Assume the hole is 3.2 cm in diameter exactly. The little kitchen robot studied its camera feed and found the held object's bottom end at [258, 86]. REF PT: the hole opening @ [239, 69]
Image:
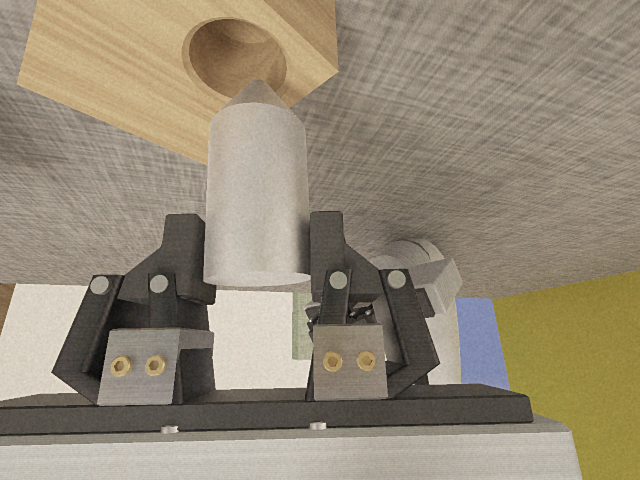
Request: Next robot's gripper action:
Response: Tilt the held object's back end 3° left and 4° to the near side, pivoting on its tip. Shift the held object 0.0068 m left and 0.0035 m to the near side. Then guide it straight in.
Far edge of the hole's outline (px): [238, 103]
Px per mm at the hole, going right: 3.1
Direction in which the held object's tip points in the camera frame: [-0.05, -0.97, 0.25]
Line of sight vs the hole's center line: 43°
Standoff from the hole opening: 0.0021 m
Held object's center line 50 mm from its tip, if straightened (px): [251, 217]
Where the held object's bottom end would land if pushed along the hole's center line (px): [258, 81]
